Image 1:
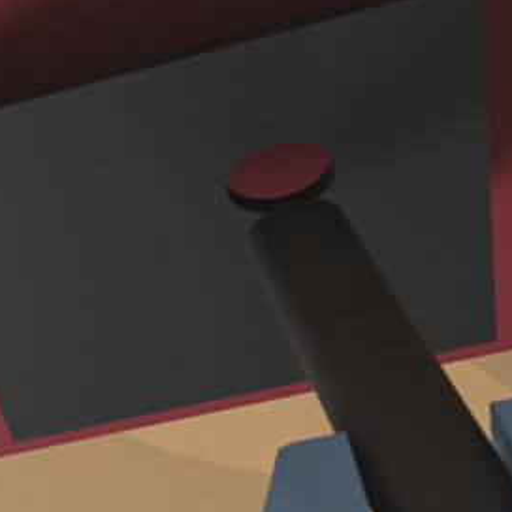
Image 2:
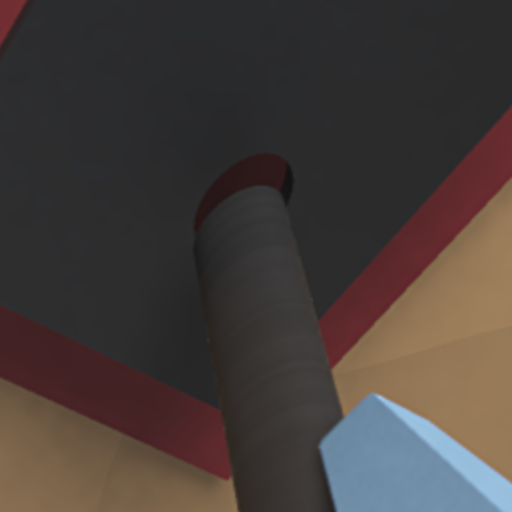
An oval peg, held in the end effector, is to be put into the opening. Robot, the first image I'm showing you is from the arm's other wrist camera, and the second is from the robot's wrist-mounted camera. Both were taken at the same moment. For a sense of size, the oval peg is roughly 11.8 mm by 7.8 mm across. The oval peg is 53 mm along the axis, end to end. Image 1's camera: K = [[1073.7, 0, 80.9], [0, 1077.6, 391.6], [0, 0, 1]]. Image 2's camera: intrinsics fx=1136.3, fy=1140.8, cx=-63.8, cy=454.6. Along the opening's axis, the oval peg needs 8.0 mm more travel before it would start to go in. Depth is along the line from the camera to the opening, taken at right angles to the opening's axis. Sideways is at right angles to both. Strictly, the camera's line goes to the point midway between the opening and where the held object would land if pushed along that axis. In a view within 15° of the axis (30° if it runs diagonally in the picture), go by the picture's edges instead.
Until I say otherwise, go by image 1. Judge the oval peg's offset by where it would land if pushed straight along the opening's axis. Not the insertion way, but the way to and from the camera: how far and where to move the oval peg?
2.7 mm closer to the camera

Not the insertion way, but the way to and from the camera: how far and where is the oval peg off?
2.7 mm too far from the camera

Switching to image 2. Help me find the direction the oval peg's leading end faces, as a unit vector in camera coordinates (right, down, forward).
[0.05, -0.72, 0.69]

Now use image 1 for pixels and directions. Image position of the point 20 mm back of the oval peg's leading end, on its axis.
(347, 325)

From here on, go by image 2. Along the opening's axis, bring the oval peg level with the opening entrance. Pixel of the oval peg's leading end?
(223, 195)

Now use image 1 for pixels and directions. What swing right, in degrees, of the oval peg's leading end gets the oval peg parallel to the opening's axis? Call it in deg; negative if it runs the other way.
7

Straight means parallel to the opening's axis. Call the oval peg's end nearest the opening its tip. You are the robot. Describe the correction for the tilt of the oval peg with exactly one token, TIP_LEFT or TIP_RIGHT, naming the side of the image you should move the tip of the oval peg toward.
TIP_RIGHT

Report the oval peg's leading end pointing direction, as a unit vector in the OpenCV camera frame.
[-0.12, -0.61, 0.79]

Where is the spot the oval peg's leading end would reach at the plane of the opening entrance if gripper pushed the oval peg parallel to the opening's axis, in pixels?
(284, 196)

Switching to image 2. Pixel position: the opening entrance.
(242, 205)

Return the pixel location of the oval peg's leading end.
(238, 230)

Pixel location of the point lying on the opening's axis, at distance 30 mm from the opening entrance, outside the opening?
(309, 357)

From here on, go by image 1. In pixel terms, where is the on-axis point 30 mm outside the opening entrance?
(323, 323)

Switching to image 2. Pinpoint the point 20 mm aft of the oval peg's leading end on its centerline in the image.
(265, 351)

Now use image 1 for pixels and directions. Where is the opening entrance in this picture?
(280, 178)

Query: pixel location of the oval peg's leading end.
(294, 230)
